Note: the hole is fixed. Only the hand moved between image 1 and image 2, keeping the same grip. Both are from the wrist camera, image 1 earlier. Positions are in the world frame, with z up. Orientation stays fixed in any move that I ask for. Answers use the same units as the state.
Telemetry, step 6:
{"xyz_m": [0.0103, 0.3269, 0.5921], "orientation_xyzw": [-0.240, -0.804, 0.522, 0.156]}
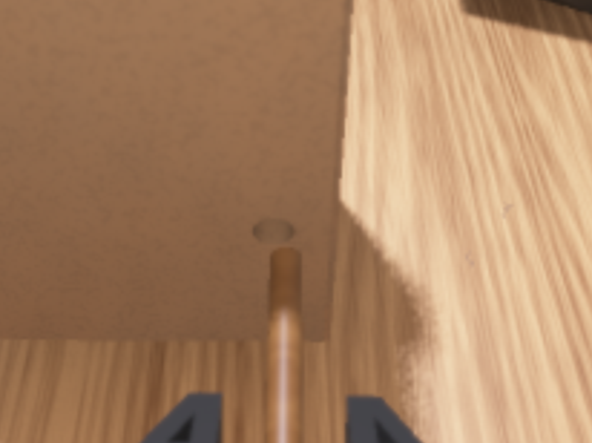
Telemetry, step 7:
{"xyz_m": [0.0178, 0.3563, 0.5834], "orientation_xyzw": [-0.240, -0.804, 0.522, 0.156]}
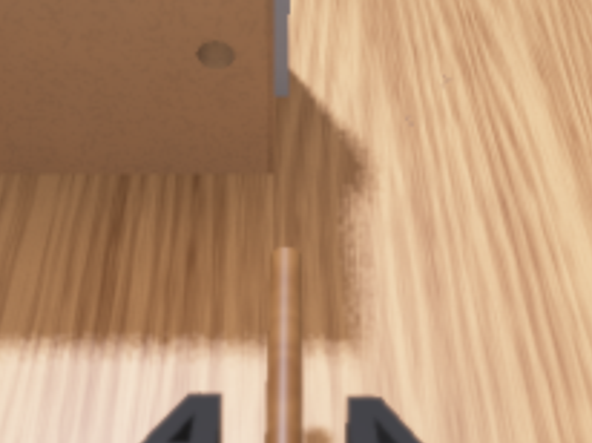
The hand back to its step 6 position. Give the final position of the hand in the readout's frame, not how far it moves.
[0.0103, 0.3269, 0.5921]
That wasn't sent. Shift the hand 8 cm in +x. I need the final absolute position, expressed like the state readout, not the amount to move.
[0.0978, 0.3563, 0.5834]
